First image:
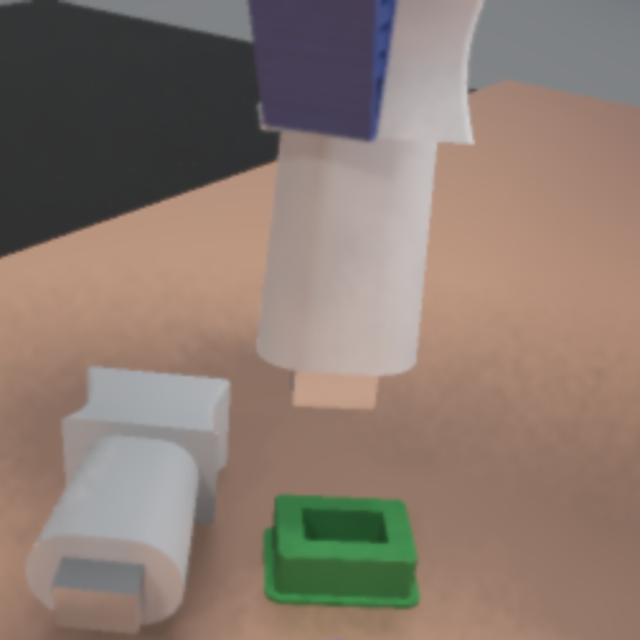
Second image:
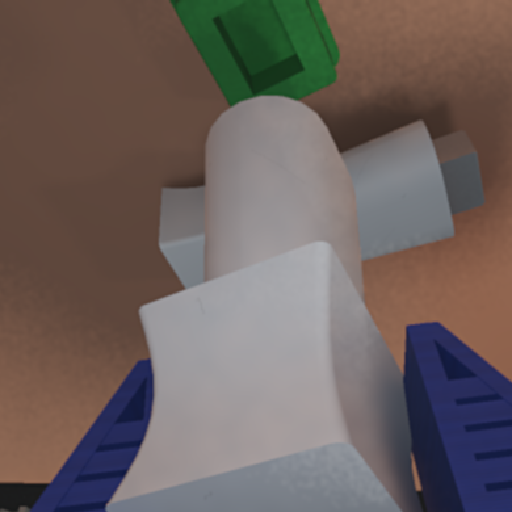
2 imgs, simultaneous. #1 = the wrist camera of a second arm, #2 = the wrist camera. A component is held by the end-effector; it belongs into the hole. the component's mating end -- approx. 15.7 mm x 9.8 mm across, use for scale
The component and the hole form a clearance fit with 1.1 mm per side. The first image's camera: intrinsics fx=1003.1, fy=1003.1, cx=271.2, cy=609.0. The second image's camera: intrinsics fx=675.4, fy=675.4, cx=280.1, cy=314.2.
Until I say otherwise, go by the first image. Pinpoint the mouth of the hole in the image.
(344, 525)
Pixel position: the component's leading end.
(331, 398)
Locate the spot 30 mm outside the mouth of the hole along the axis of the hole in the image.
(362, 398)
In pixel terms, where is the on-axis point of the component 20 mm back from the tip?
(342, 296)
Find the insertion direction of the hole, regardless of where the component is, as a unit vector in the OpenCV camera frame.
[-0.07, 0.77, 0.63]
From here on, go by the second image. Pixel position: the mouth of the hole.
(260, 45)
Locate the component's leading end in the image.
(281, 146)
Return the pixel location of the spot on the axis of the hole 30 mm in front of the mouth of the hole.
(271, 119)
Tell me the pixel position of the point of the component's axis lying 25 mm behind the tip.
(285, 238)
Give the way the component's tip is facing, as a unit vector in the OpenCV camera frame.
[-0.02, -0.73, 0.69]
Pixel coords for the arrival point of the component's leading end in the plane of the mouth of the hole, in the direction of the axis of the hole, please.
(268, 72)
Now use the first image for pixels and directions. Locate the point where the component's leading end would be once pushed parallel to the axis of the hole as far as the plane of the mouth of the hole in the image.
(316, 522)
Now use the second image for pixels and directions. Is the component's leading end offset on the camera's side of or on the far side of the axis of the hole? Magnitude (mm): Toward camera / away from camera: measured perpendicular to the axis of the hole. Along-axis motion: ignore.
5.9 mm to the far side
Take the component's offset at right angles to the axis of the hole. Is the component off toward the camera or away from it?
away
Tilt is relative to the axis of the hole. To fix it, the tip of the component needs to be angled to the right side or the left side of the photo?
It needs to be angled to the left side.
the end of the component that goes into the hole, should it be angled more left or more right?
left
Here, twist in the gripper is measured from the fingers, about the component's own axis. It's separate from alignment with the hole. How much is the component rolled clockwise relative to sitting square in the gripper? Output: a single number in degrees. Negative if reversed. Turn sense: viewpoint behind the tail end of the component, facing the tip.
-20
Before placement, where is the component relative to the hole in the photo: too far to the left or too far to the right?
It's too far to the right.
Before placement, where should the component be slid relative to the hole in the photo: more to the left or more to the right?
It should be slid more to the left.
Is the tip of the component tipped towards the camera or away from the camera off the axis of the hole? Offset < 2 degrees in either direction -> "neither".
neither
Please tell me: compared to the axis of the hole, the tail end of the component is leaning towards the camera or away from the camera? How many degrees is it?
1 degree away
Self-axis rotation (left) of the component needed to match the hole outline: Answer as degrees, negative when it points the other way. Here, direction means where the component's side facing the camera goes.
0
